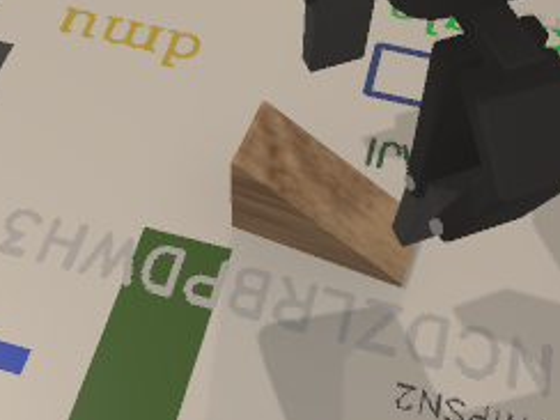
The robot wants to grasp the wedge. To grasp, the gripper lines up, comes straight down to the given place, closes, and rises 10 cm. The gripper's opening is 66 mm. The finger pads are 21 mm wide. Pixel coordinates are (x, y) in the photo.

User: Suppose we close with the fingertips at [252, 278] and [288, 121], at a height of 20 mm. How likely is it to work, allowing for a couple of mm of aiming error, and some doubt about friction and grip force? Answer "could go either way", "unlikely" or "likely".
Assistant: likely
